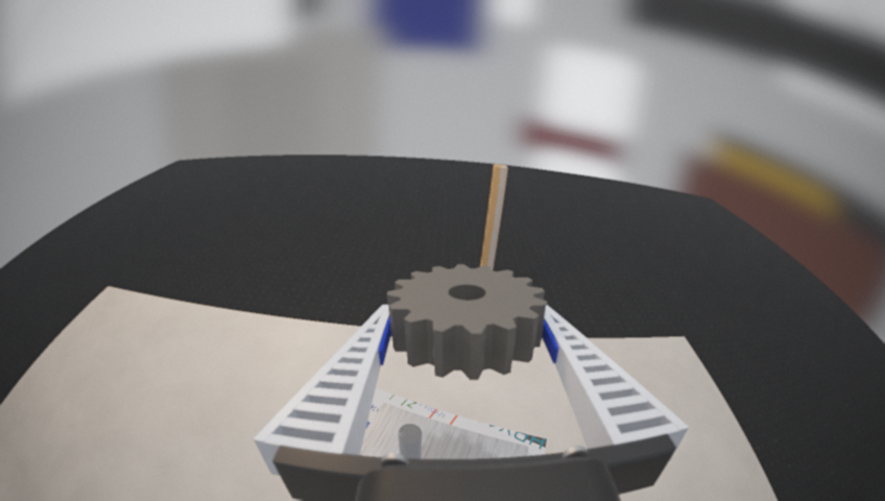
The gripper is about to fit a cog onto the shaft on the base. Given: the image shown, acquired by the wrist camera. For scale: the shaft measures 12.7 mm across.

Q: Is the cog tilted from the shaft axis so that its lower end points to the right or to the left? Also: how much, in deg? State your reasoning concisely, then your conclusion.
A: Lower end at [466, 333]
10 mm back along its center line: [466, 310]
If it were straight, that would be at [468, 313]
The difference has a component of 2.0 px to the left
At about 2.67 px/mm, that's 2.0 / 2.67 = 0.7 mm
Its tail end leans asin(0.7 / 10) = 4° that way, so its lower end points to the right
Answer: 4° right

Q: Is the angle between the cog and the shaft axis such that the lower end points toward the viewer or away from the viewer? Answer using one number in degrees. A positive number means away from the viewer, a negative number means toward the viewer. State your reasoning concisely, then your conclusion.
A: If it were straight, the cog would be seen about 49° from end-on
It's seen about 59° from end-on
Its tail end leans 59 - 49 = 10° away from the viewer, so its lower end points toward the viewer
Answer: -10

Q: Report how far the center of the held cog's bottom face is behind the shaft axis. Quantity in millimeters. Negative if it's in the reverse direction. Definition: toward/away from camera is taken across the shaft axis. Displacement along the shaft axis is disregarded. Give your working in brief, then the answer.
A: Lower end at [466, 333], shaft at [410, 433]
Gap along the axis ≈ 71.1 mm
Pushed straight on, it lands at [451, 430]
Its miss has a component of 5.8 px away from the viewer
Scale that way ≈ 1.56 px/mm
Offset = 5.8 / 1.56 = 3.7 mm
Answer: +3.7
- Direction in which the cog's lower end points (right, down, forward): [0.00, 0.95, 0.33]
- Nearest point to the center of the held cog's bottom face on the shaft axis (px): [410, 335]
